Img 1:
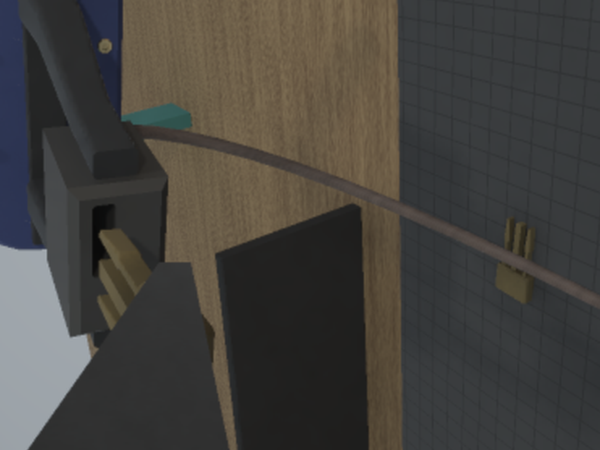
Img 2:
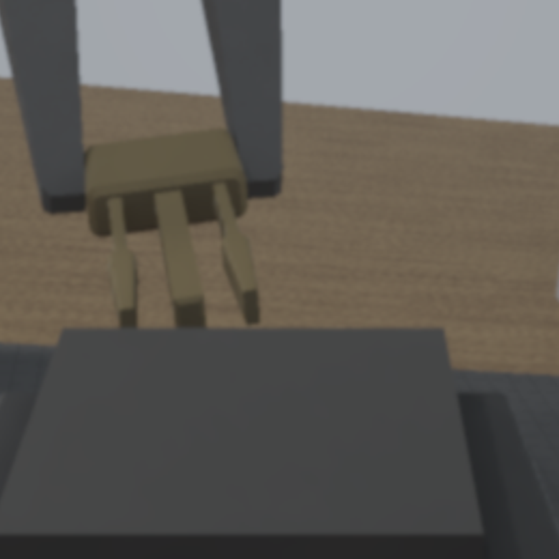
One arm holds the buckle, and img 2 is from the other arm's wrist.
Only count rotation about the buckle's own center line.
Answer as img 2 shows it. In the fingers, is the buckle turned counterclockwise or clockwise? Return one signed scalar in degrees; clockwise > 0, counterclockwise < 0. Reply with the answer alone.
-3.9
